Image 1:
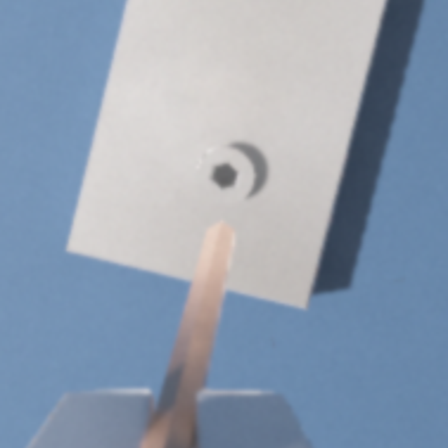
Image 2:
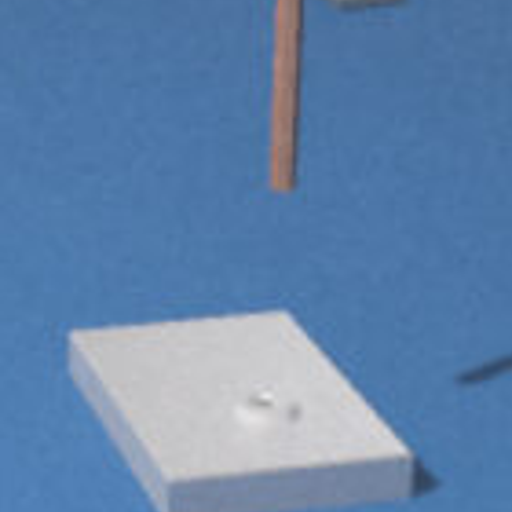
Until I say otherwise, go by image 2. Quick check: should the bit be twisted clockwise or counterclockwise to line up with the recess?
clockwise
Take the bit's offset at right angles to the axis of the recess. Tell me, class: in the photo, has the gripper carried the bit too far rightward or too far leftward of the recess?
It has carried it too far rightward.
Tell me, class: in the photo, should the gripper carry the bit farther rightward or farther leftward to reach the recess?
It should carry it farther leftward.
